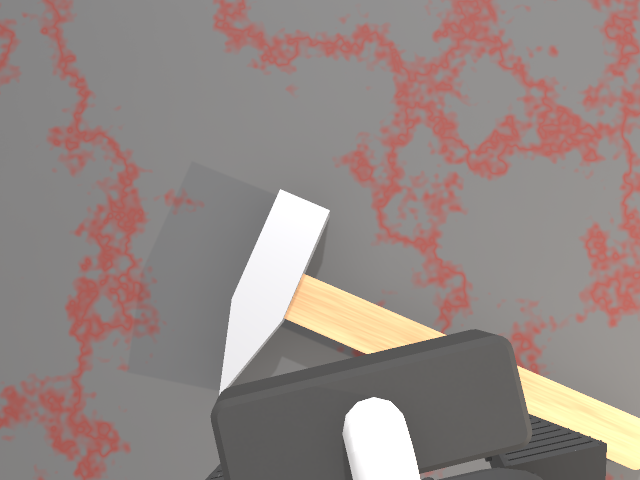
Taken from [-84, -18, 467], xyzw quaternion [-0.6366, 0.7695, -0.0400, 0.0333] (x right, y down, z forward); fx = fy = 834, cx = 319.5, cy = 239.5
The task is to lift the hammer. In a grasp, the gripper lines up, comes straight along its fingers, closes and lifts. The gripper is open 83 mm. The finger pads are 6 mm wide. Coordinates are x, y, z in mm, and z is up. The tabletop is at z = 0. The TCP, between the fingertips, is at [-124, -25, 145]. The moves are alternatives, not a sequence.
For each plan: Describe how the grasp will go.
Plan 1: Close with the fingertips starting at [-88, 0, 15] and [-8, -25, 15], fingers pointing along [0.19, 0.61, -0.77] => It's held firmly, and lifts cleanly.
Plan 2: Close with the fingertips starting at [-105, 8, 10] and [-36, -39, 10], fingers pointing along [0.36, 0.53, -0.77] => It's held firmly, and lifts cleanly.
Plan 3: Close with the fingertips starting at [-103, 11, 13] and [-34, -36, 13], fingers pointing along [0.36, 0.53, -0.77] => It's held firmly, and lifts cleanly.
